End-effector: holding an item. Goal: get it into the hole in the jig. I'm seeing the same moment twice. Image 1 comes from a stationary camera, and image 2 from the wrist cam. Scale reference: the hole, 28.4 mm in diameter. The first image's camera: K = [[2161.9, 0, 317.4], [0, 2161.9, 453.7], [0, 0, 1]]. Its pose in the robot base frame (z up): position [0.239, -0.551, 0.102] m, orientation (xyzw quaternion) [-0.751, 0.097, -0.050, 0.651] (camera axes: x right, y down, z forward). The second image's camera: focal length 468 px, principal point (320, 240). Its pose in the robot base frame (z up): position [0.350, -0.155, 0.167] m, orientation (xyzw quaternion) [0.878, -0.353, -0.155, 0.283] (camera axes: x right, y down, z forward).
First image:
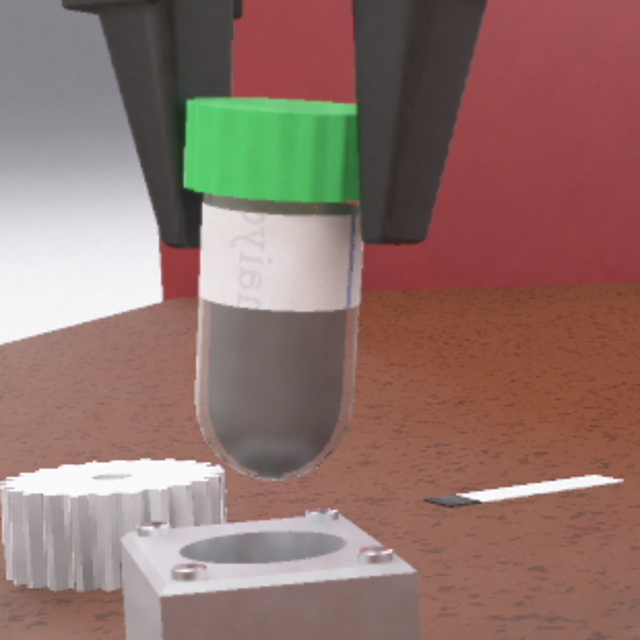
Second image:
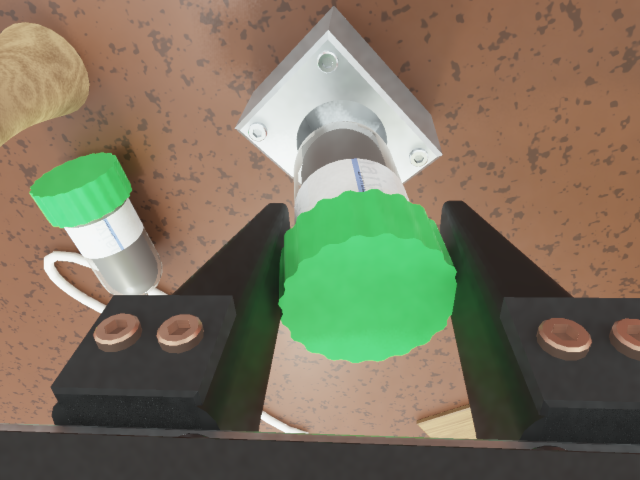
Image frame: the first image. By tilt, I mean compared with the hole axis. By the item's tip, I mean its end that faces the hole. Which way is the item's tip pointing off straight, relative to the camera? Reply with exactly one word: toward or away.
away

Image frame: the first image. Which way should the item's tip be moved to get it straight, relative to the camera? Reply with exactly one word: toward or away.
toward

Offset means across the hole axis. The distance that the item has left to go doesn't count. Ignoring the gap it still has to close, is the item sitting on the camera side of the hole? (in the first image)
No

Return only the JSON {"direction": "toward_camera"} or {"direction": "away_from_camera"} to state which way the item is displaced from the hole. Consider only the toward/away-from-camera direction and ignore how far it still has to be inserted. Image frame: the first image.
{"direction": "away_from_camera"}

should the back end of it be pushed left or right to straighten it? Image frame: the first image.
left

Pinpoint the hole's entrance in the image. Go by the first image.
(263, 547)

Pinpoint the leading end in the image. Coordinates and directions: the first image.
(270, 476)

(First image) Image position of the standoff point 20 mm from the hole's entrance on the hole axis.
(256, 429)

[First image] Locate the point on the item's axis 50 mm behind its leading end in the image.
(285, 180)

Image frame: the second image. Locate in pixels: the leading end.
(339, 149)

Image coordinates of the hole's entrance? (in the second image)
(341, 144)

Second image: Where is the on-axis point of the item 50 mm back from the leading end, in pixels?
(361, 262)

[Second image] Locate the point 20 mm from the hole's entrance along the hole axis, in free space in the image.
(338, 176)

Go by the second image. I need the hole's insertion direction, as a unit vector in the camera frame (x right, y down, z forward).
[0.07, -0.61, 0.79]

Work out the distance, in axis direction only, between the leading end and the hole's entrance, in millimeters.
11.3 mm

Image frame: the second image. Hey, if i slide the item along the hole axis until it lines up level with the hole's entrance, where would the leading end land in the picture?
(340, 132)

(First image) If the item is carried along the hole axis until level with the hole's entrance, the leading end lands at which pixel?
(274, 542)

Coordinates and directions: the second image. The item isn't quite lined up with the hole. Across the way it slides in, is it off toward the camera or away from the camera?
toward
